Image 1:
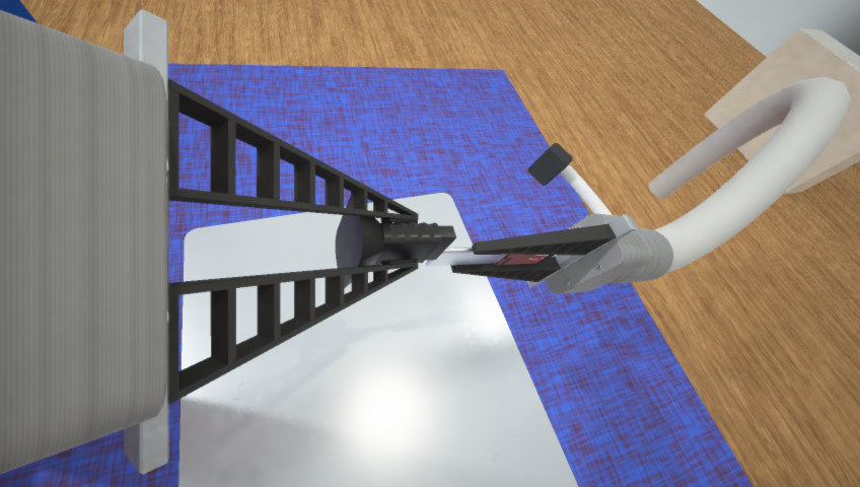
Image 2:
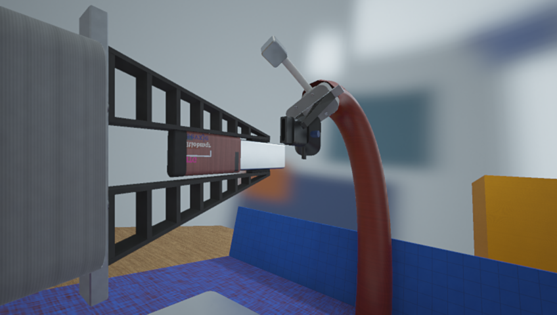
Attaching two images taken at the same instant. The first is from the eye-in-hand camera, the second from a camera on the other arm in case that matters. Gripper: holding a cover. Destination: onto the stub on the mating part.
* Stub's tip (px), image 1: [431, 257]
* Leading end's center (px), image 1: [444, 243]
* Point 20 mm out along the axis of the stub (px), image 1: [405, 258]
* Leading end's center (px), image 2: [283, 129]
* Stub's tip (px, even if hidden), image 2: [283, 156]
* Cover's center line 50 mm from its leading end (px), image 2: [304, 134]
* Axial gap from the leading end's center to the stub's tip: 7.0 mm
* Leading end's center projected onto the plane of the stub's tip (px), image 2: [279, 128]
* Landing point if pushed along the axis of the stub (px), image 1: [453, 243]
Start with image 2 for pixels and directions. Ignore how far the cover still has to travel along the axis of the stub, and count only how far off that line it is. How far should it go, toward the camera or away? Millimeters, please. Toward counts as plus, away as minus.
+9.2 mm
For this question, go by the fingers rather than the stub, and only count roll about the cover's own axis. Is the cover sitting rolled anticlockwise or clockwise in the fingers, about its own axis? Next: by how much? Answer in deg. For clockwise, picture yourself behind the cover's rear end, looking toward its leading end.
Anticlockwise, 30°
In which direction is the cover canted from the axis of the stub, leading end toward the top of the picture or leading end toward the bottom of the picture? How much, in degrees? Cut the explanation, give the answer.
0°
